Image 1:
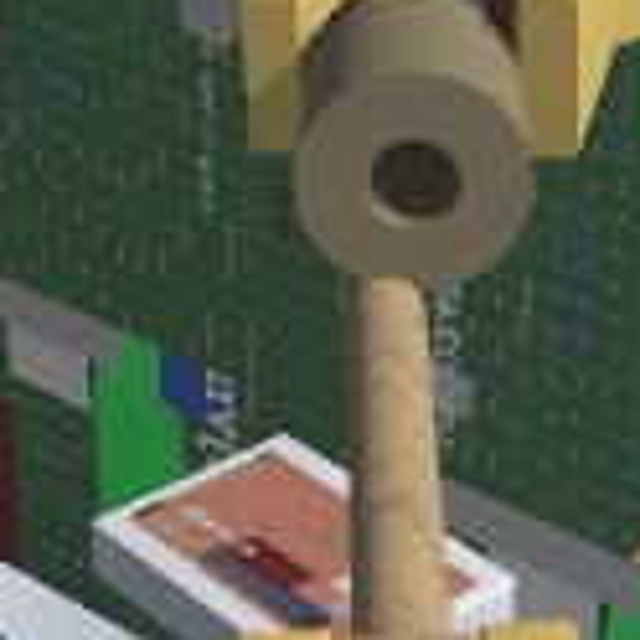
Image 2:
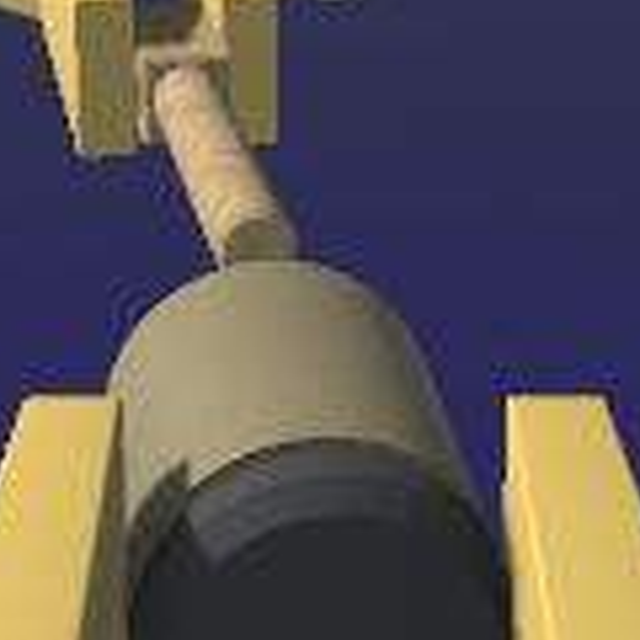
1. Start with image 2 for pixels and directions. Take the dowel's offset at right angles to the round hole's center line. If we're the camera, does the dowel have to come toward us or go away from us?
toward us
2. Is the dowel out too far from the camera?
Yes
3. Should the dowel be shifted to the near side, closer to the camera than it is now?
Yes
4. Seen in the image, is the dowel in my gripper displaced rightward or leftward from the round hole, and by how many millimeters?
Rightward, 2.4 mm
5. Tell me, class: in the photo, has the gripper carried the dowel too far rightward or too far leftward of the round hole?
It has carried it too far rightward.
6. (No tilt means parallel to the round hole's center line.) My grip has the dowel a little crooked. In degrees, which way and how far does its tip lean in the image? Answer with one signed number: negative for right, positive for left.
-3.3°
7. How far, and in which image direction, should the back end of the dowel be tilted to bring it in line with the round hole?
3.3° to the right
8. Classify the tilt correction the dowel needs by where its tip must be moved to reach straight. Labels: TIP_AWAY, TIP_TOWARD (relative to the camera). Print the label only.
TIP_AWAY
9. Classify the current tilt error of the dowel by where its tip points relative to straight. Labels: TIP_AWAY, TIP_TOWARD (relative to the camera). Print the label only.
TIP_TOWARD
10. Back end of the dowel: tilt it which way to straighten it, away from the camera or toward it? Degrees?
Toward the camera, 4.9°
